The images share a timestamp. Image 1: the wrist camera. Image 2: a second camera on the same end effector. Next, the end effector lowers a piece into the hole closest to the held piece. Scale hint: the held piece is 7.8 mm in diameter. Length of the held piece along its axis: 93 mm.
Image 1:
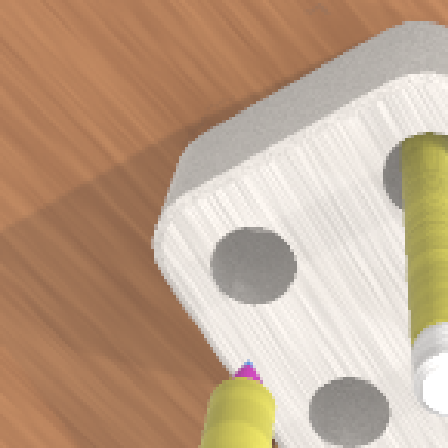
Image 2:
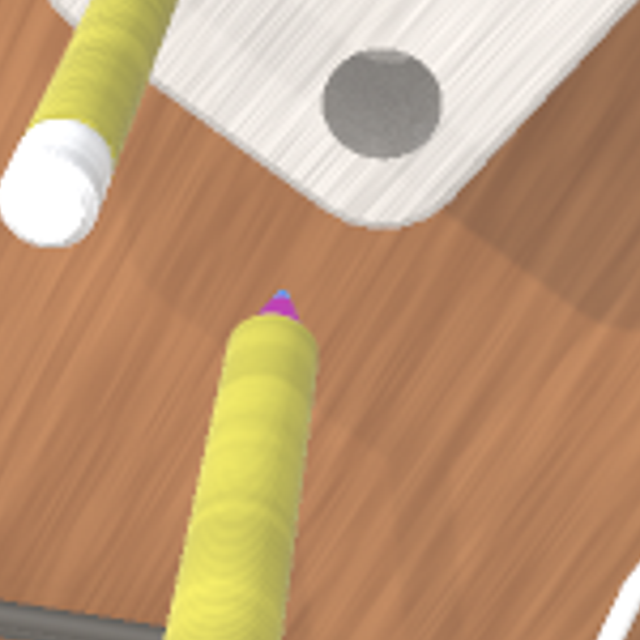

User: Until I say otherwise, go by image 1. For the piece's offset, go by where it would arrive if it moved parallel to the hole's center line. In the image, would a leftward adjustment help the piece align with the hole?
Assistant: Yes
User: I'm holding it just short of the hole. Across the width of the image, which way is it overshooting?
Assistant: To the right.
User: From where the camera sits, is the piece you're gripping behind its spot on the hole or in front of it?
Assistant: In front
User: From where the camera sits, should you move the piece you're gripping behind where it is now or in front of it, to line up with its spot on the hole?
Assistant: Behind
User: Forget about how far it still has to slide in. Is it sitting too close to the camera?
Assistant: Yes
